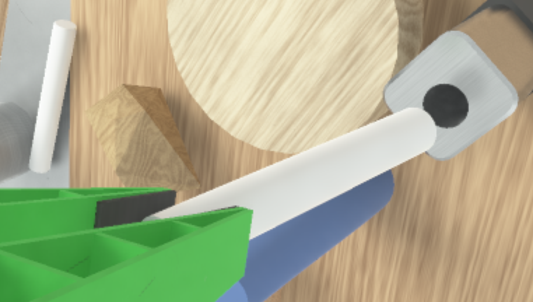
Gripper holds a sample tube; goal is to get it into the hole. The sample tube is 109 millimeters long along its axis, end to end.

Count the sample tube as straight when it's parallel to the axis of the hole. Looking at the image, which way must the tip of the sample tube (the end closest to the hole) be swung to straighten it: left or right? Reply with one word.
left

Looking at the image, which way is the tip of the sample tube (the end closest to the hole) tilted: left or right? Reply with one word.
right

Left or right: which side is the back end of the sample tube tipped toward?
Left
